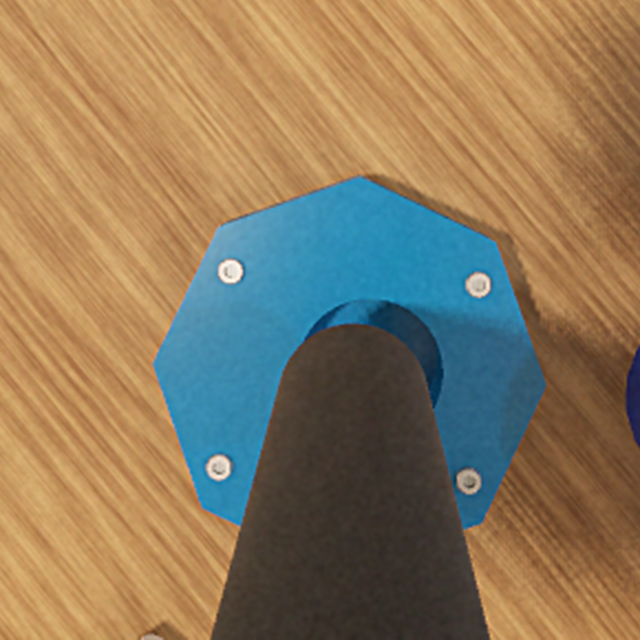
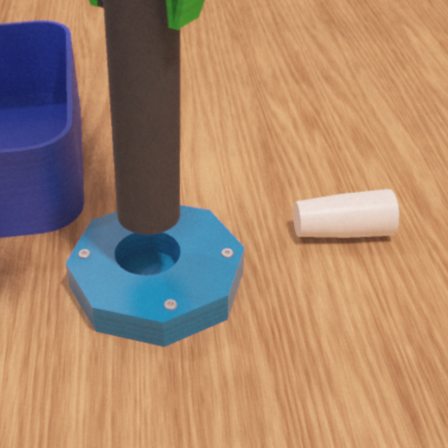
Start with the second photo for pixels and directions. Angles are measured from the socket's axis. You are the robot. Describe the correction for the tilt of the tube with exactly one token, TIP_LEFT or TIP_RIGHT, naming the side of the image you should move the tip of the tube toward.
TIP_RIGHT
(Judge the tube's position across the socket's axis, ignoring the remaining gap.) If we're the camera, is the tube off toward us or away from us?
toward us
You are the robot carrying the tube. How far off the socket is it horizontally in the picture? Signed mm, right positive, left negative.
+1.7 mm
